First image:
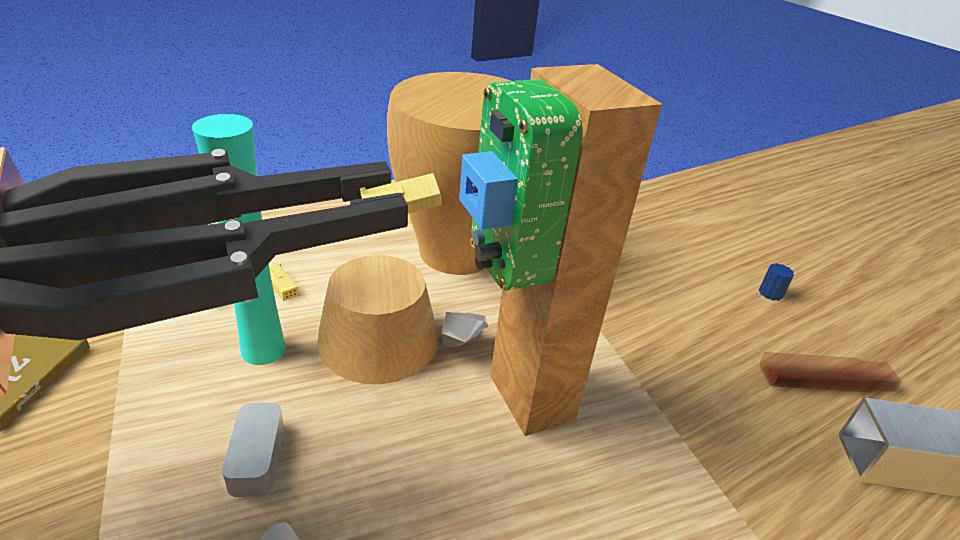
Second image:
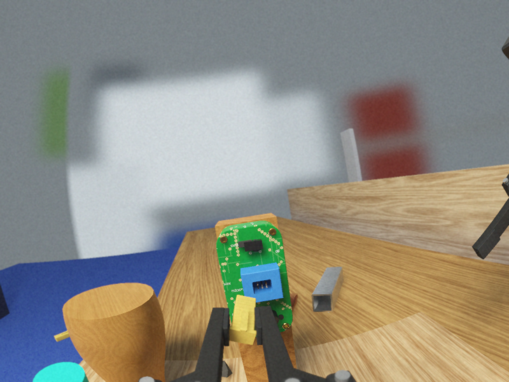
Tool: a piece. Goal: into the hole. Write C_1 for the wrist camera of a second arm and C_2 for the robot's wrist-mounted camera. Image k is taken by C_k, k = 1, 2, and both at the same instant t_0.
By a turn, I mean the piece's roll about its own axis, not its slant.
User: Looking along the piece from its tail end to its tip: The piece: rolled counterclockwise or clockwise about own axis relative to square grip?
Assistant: clockwise
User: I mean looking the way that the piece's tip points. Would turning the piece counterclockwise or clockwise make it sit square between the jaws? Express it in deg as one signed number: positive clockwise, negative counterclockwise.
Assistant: -12
